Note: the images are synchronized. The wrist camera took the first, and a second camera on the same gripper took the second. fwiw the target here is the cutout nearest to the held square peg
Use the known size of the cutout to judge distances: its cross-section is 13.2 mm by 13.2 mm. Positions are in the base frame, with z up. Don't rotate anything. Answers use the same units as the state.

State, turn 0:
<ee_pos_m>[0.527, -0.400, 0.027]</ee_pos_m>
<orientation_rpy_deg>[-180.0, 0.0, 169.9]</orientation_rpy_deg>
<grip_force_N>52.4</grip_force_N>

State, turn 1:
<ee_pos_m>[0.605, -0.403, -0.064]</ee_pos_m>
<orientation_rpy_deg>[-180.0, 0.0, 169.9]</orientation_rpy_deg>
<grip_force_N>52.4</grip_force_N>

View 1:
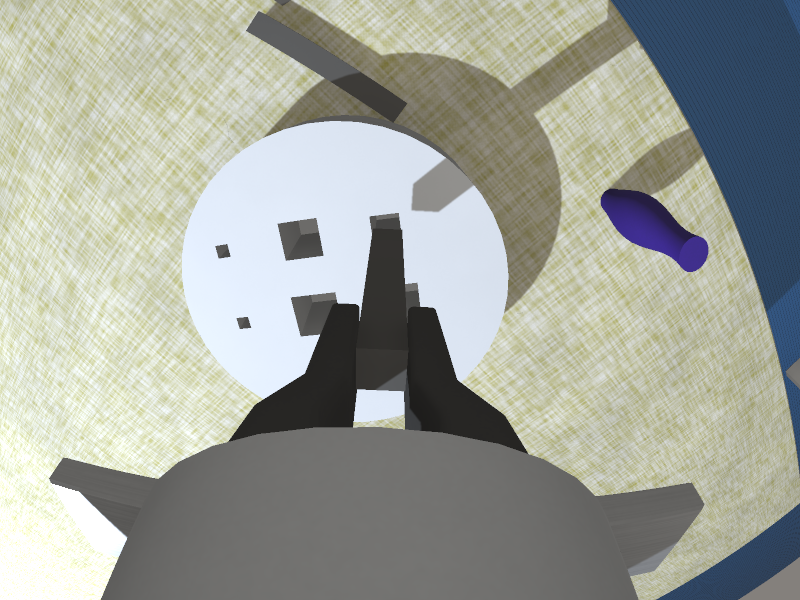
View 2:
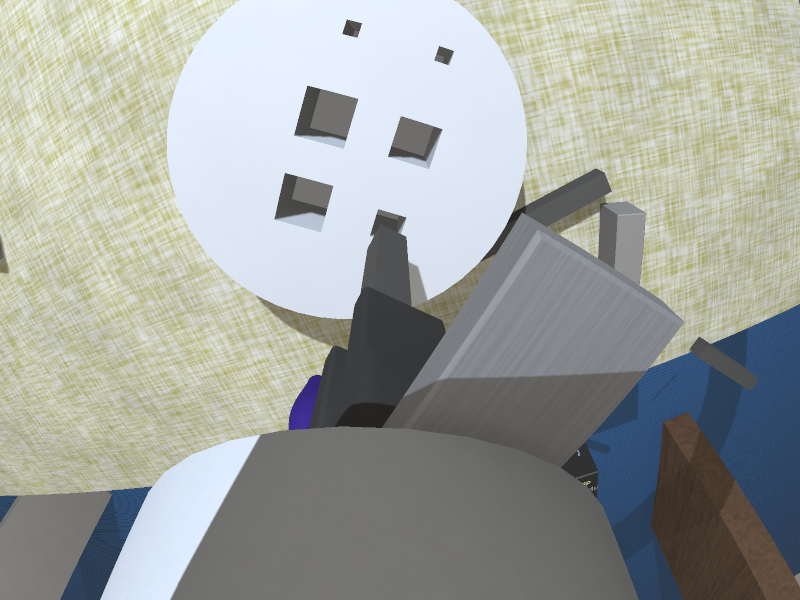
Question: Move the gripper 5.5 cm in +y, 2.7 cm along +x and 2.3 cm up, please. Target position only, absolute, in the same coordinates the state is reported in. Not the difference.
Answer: [0.632, -0.348, -0.041]
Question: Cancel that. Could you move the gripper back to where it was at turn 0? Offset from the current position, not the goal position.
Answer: [-0.078, 0.003, 0.091]
